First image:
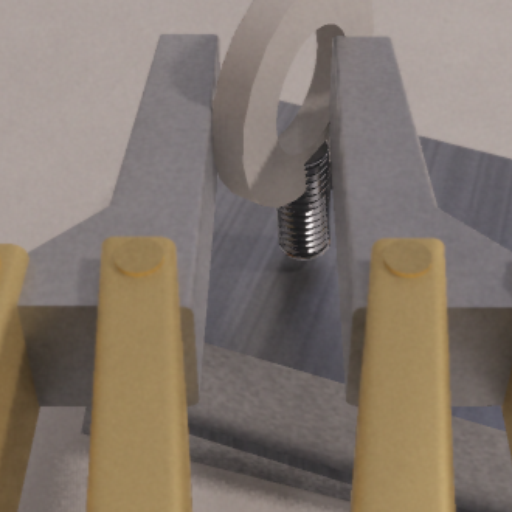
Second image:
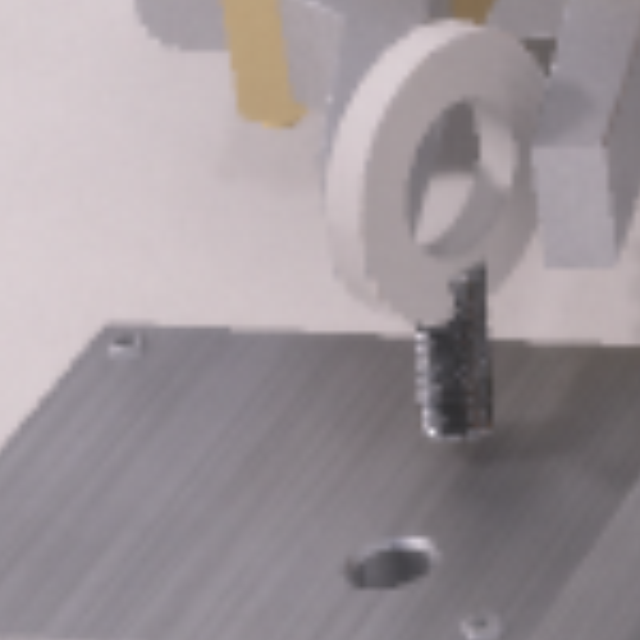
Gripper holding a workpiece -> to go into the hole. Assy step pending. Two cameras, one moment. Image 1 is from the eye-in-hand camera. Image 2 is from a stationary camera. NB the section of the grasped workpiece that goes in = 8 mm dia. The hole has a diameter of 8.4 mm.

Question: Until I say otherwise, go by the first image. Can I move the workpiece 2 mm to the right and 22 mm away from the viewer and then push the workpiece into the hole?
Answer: Not yet. Swing the workpiece's tail end 7° to the right and 6° away from the viewer, pivoting on its tip. Then make that move, and slide it straight in.
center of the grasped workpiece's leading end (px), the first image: (304, 241)
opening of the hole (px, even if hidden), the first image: (330, 171)
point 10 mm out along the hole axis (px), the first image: (338, 122)
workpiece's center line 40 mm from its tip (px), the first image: (294, 16)
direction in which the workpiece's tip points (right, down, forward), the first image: [0.03, 0.75, 0.66]
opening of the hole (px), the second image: (390, 563)
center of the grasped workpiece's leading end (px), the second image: (457, 425)
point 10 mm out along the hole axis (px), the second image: (370, 482)
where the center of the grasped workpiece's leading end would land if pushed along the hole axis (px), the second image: (462, 447)
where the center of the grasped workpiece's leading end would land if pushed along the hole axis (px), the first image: (302, 256)
